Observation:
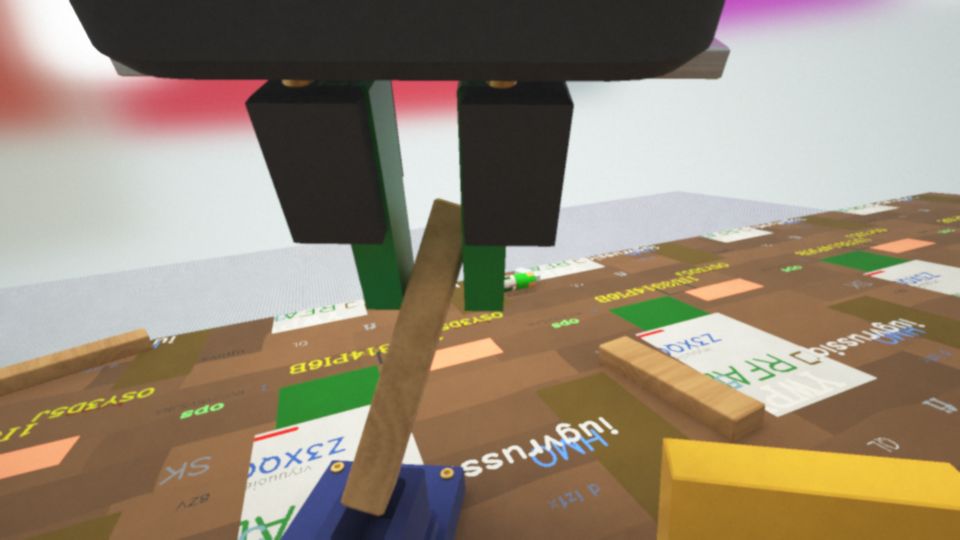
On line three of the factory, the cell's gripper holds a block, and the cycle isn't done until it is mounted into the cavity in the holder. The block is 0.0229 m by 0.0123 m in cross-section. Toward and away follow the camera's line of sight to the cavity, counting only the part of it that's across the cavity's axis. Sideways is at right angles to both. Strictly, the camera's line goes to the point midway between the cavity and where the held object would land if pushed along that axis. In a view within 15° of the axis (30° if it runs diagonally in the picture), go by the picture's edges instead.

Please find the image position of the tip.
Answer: x=370, y=493
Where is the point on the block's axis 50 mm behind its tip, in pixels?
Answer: x=419, y=330
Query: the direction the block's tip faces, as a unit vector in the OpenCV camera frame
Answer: [-0.29, 0.96, -0.05]
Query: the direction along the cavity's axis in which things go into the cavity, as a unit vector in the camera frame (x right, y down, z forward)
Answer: [0.07, 0.95, 0.30]
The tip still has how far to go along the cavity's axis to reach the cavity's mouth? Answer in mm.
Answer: 6.4 mm
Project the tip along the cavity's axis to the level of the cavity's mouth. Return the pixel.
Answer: x=373, y=510
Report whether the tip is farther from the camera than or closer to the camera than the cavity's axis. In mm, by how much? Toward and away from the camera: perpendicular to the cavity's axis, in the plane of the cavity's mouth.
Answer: Closer, 0.8 mm
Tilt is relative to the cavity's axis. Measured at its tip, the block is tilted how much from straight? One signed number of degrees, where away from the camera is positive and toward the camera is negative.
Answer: -12°
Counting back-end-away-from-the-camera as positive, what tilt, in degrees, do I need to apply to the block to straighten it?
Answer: -12 degrees
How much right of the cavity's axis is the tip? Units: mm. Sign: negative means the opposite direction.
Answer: 0.6
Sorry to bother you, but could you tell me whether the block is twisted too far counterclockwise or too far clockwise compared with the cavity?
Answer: Counterclockwise
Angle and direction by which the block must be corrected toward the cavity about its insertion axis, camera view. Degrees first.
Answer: 7° clockwise
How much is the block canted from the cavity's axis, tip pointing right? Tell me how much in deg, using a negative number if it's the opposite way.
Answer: -27
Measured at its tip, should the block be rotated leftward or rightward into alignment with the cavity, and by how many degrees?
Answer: Rightward, 27°
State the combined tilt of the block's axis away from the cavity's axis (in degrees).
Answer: 29 degrees
